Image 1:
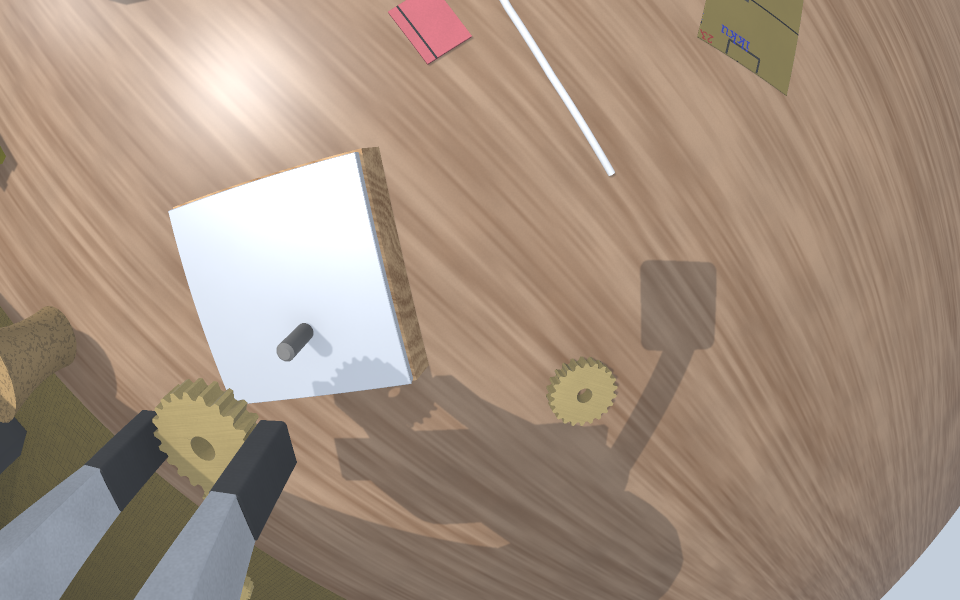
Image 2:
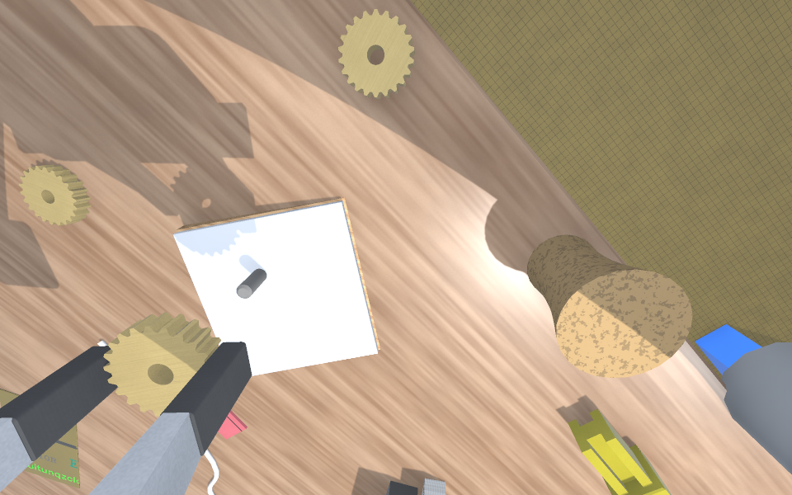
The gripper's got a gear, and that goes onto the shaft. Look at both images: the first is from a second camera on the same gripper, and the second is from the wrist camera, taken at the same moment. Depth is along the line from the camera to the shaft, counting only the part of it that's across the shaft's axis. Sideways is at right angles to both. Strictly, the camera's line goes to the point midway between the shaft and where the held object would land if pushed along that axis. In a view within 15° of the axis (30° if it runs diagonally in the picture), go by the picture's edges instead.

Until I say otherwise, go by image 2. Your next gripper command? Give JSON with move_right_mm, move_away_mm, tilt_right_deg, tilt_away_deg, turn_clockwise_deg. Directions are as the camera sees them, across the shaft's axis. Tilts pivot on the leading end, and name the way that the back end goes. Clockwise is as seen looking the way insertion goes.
{"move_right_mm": 0.9, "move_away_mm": 0.7, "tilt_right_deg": 1, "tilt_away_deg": -1, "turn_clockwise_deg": 0}
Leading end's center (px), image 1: (216, 432)
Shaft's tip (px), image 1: (283, 353)
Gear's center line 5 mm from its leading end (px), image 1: (208, 441)
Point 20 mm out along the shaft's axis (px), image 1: (263, 376)
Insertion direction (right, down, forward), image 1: [0.01, -0.31, 0.95]
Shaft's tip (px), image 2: (243, 292)
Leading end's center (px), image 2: (177, 357)
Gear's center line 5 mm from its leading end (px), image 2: (168, 366)
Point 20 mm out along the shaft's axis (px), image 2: (225, 311)
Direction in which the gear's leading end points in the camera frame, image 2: [-0.01, -0.31, 0.95]
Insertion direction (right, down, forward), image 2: [-0.03, -0.31, 0.95]
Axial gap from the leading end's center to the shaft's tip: 56 mm
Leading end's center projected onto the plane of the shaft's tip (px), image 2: (242, 290)
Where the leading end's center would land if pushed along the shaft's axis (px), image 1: (284, 356)
